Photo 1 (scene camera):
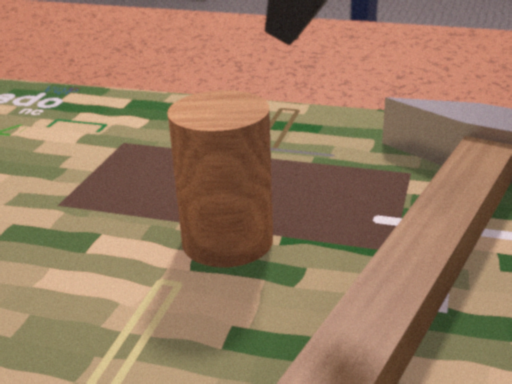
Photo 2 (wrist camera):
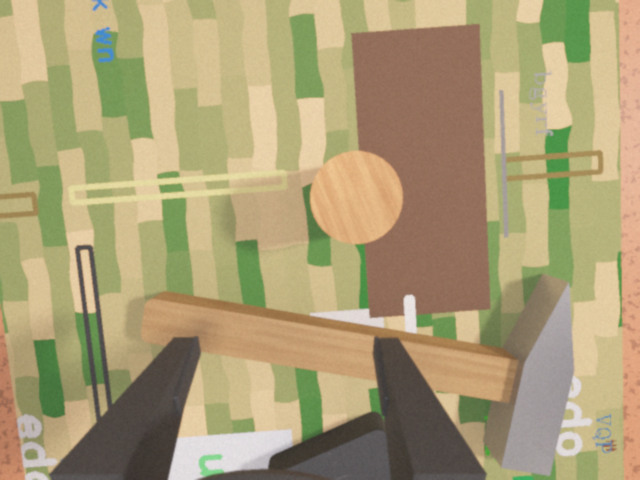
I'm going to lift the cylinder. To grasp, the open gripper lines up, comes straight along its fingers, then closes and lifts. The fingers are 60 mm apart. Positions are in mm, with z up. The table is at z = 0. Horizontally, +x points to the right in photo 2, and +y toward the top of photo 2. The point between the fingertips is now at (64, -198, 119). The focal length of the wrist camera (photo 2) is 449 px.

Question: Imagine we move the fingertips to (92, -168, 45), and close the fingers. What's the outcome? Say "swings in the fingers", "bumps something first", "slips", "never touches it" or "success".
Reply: slips

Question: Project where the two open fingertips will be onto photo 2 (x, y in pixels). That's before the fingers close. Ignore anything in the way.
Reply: (292, 237) and (410, 237)

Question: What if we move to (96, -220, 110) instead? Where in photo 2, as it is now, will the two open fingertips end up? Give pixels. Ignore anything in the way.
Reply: (293, 392) and (454, 392)

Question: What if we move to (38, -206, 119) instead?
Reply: (124, 365) and (297, 365)

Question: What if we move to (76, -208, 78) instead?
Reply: (253, 333) and (389, 334)

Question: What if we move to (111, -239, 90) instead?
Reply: (331, 414) and (473, 414)
